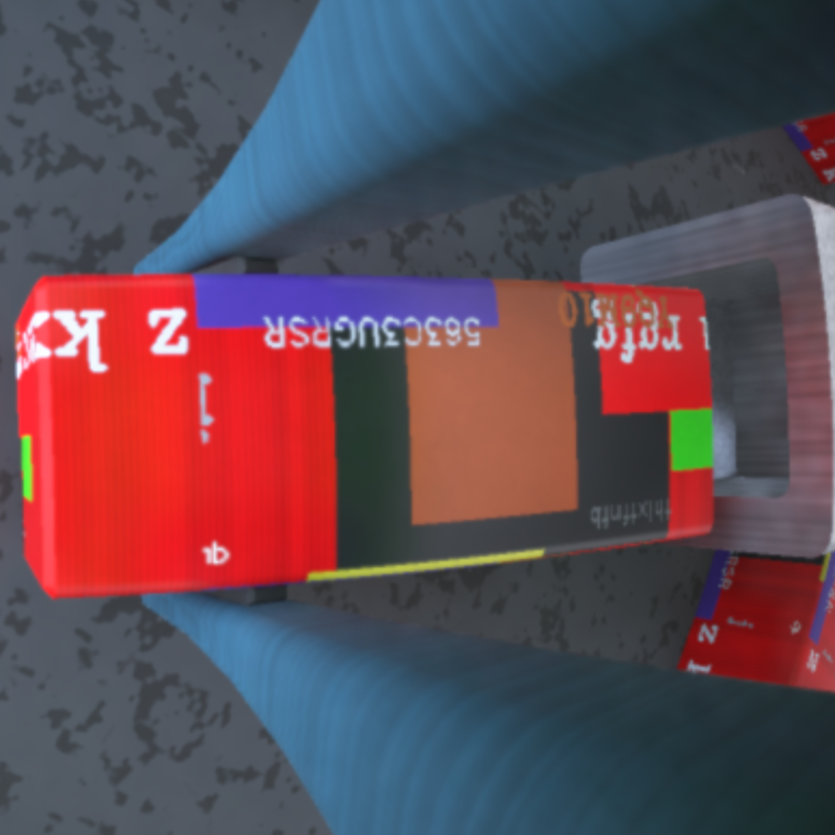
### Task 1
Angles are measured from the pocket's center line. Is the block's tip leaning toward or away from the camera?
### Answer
It's leaning toward the camera.

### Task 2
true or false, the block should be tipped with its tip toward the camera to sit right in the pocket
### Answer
false

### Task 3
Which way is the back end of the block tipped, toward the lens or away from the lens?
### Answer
Away from the lens

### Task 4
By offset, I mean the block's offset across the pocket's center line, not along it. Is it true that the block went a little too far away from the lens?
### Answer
Yes

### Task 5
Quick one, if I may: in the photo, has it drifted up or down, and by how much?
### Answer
Down, 3.5 mm

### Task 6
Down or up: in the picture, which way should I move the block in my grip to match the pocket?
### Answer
up
